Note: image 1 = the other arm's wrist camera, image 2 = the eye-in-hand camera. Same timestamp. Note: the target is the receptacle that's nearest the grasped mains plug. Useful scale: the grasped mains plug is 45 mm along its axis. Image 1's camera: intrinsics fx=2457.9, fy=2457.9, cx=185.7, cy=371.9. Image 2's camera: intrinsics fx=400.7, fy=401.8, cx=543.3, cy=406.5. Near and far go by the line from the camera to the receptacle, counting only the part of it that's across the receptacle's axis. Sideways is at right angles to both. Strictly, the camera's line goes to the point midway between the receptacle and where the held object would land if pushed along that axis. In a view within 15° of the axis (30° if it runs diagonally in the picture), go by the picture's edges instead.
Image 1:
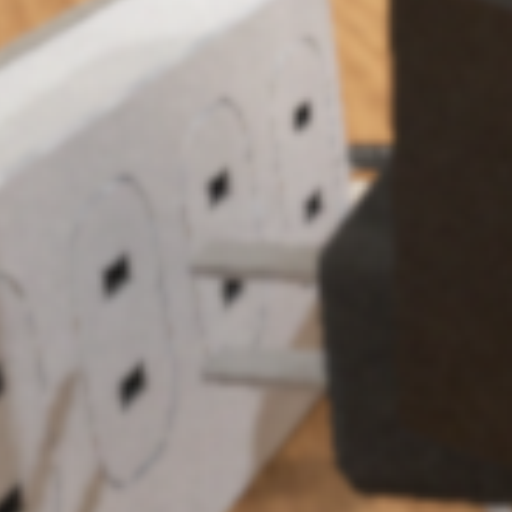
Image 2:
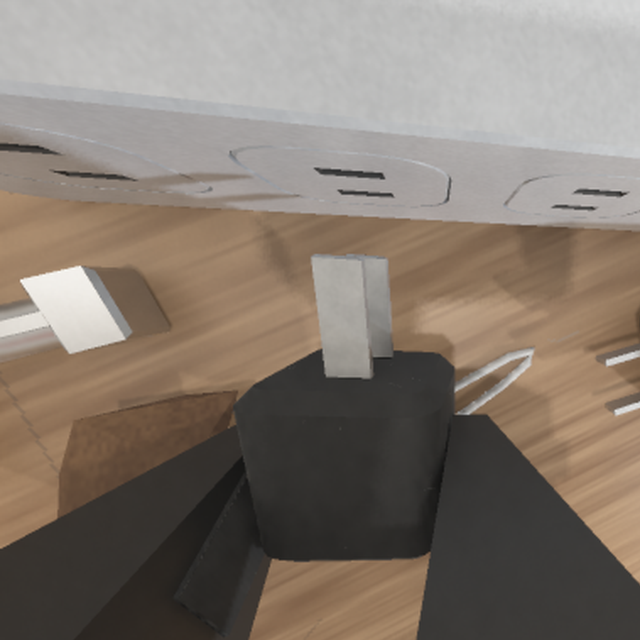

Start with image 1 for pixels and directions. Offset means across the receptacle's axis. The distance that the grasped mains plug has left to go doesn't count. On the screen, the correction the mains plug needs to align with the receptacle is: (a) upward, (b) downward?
(b) downward
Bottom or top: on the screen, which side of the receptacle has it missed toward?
top
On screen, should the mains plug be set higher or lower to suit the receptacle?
lower
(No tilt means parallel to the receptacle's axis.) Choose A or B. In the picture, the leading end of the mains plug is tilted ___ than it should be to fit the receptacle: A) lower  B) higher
B
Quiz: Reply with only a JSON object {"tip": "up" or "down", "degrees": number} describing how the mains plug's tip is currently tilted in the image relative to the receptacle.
{"tip": "up", "degrees": 5}
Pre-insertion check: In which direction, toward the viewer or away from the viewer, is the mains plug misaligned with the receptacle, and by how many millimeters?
Toward the viewer, 2.2 mm
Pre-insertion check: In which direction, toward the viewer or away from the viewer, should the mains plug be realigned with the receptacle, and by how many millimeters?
Away from the viewer, 2.2 mm
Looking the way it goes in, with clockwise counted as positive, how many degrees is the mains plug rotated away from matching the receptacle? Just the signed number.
-8
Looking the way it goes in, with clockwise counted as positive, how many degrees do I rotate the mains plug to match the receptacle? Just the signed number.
+8
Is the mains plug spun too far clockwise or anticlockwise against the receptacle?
anticlockwise
